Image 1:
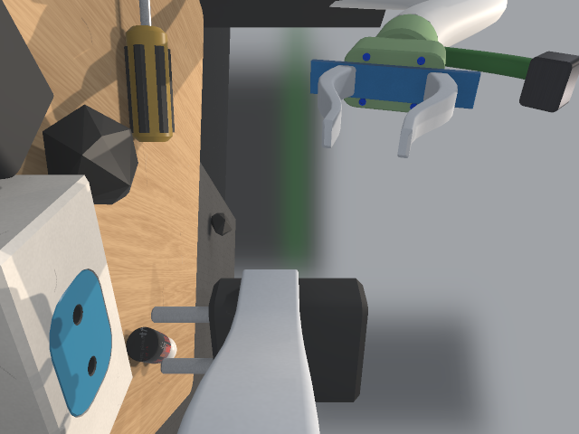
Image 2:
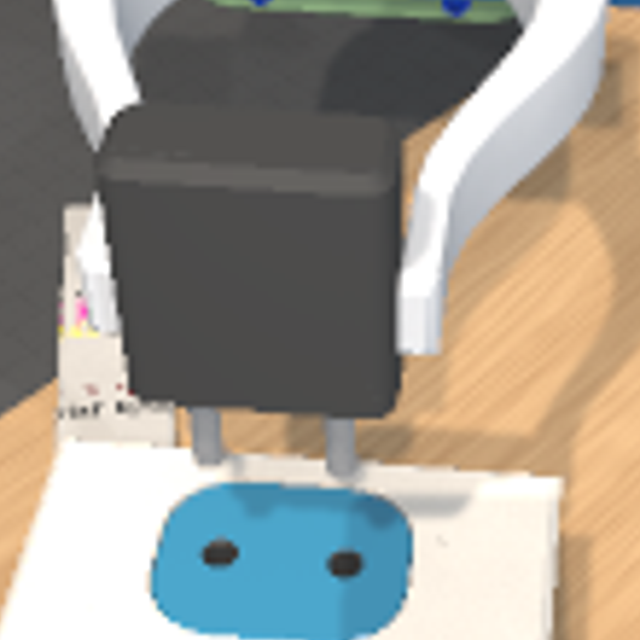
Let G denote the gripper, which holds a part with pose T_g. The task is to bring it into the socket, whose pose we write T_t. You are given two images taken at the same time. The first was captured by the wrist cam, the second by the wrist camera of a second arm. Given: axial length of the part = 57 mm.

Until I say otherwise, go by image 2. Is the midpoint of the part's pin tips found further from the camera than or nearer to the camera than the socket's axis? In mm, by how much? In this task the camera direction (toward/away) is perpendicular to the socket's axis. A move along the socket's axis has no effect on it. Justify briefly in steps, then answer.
Image 2: tip at [275, 465], socket at [282, 558]
Image 1: tip at [157, 341], socket at [85, 341]
Let g be the gap along the axis, d the offset away from image 2's camera, and s the offset to the right in image 2
s ≈ 0.0 mm
In image 2 it looks 13.2 mm out along the axis: 0.65 g + 0.76 d = 13.2
In image 1 it looks 18.6 mm out along the axis: 0.91 g - 0.23 d - 0.34 s = 18.6
Solving: g = 20.4 mm, d = -0.1 mm
Answer: nearer, 0.1 mm

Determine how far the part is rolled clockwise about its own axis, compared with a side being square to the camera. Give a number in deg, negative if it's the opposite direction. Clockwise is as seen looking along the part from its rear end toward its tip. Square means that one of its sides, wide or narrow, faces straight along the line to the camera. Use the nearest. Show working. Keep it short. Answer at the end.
Across its tip, its midline runs from [194, 459] to [356, 471]
Square to the camera, that would run from [193, 472] to [356, 458]
So it's rolled about 13° clockwise
Answer: 13

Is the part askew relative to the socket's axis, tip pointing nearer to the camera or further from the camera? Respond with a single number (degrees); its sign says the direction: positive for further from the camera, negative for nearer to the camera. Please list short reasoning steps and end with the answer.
Tip at [275, 465]
50 mm back along its center line: [252, 185]
If it were straight, that would be at [252, 185]
The difference has a component of 0.0 px nearer to the camera
At about 5.04 px/mm, that's 0.0 / 5.04 = 0.0 mm
Its rear end leans asin(0.0 / 50) = 0° that way
Answer: 0
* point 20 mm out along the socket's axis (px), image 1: [156, 341]
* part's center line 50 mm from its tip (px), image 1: [334, 341]
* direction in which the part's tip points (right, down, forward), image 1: [-1.00, 0.00, 0.00]
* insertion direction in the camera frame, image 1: [-1.00, 0.00, 0.00]
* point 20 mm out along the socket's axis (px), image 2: [275, 467]
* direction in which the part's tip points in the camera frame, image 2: [0.00, 0.71, 0.71]
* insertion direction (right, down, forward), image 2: [0.00, 0.71, 0.71]
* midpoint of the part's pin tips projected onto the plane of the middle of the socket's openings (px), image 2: [282, 558]
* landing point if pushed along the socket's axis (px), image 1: [85, 341]
